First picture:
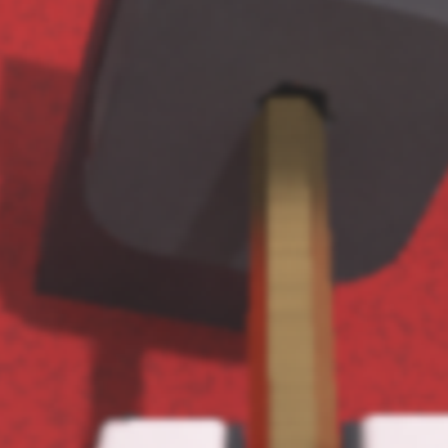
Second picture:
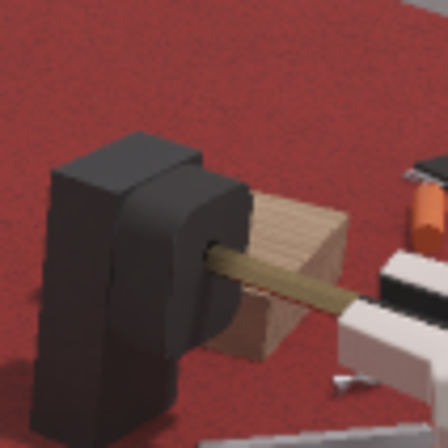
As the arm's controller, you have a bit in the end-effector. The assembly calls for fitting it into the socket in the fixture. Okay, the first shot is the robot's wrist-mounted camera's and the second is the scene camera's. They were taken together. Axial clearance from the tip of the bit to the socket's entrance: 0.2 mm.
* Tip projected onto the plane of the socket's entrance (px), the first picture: (287, 118)
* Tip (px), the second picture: (210, 258)
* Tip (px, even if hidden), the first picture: (287, 119)
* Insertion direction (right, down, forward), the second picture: [-0.80, -0.28, 0.54]
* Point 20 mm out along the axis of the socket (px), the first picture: (297, 271)
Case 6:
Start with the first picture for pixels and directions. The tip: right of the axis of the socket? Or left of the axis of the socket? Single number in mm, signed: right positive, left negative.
-1
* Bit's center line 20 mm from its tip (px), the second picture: (287, 285)
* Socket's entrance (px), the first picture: (293, 113)
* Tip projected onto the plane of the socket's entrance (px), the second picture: (210, 258)
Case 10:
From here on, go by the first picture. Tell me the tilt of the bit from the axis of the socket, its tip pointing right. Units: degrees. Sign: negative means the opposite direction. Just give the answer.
0
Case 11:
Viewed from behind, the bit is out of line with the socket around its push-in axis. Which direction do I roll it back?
Clockwise
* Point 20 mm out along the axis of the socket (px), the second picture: (288, 281)
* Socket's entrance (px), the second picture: (211, 254)
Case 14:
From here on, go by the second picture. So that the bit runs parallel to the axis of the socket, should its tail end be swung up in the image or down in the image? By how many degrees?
0°
